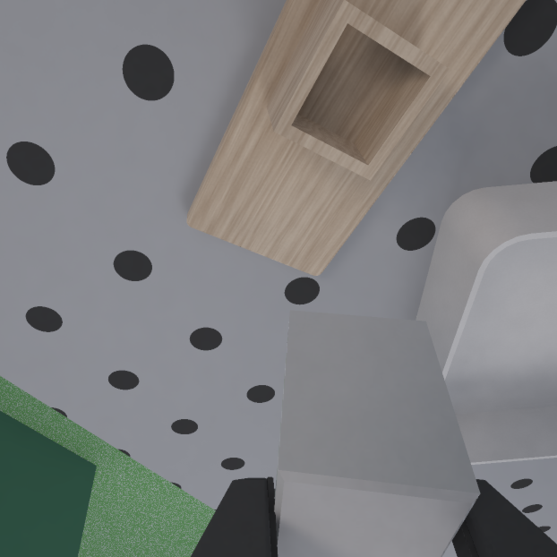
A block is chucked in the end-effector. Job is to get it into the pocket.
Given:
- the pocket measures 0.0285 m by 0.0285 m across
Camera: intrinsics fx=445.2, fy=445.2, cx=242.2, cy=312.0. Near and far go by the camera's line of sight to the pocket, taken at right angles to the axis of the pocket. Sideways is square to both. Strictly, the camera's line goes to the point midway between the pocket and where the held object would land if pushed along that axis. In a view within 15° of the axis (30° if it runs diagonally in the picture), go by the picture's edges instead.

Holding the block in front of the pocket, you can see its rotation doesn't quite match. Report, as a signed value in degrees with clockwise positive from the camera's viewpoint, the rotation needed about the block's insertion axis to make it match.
+27 degrees

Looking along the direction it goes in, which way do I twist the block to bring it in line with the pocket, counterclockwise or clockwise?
Twist it 27° clockwise.

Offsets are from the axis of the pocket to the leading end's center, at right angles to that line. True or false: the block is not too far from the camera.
False

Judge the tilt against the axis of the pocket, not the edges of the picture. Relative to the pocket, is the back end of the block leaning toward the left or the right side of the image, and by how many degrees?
Toward the left side, 7 degrees

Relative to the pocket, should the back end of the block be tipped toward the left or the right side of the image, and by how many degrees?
Toward the right side, 7 degrees

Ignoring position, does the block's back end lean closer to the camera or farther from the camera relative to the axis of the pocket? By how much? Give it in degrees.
closer, 9 degrees

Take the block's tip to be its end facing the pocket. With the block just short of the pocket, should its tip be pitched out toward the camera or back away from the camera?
Out toward the camera

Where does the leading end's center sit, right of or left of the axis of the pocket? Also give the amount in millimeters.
left, 28.5 mm

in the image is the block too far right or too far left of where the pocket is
too far left

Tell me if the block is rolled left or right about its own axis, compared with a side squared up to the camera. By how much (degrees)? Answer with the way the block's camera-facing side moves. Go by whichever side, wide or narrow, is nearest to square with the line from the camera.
right, 11 degrees
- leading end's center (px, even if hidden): (346, 360)
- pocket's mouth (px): (358, 101)
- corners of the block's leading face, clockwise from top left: (294, 311), (418, 321), (392, 404), (286, 393)
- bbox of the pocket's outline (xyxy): [291, 23, 430, 165]
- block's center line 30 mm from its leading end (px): (357, 495)
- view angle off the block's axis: 43 degrees
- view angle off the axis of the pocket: 23 degrees
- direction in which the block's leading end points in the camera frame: [0.13, -0.60, 0.79]
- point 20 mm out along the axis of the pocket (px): (378, 125)
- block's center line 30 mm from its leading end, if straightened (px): (391, 504)
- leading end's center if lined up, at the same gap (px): (470, 239)
